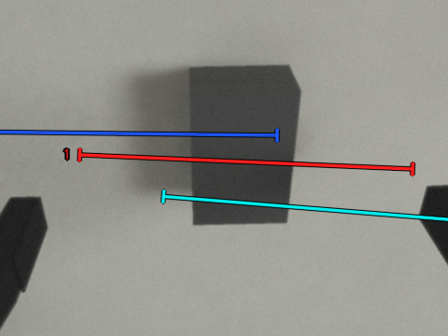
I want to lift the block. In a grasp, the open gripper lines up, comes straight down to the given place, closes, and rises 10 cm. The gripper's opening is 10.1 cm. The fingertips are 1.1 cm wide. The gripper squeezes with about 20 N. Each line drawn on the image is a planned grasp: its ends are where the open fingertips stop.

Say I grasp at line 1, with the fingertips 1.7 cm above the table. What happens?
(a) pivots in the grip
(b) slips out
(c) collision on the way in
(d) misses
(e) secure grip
e
